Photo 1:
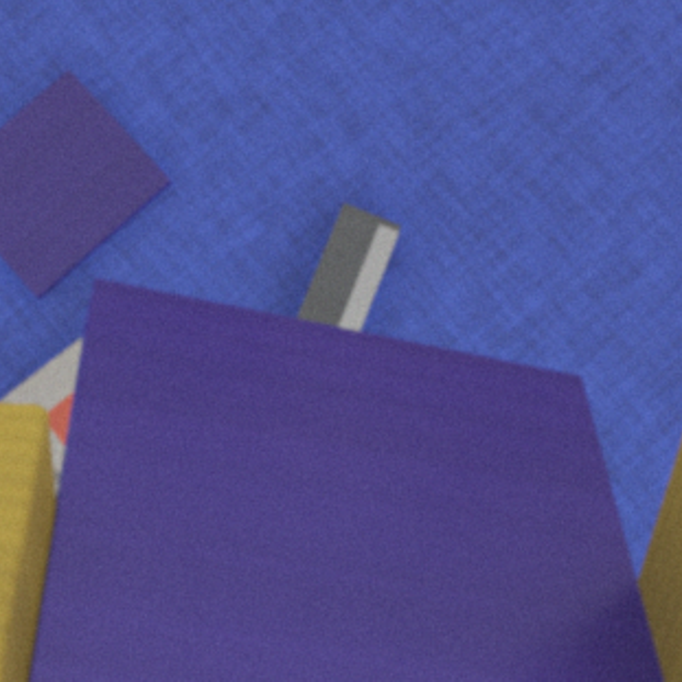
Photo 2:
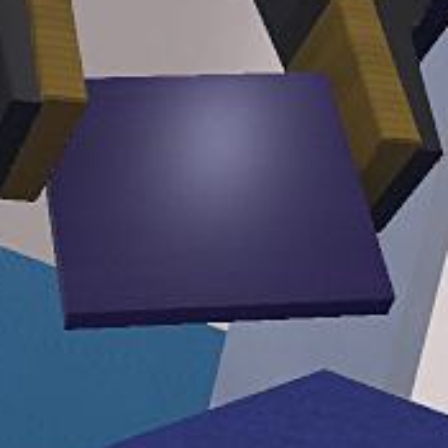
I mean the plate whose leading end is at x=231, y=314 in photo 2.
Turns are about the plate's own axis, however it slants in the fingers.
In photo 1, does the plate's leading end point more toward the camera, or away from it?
Away
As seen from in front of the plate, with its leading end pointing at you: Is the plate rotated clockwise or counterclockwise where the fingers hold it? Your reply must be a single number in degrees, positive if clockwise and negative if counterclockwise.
-13
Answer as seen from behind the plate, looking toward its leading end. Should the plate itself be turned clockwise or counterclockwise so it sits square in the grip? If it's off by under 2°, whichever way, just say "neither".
Counterclockwise
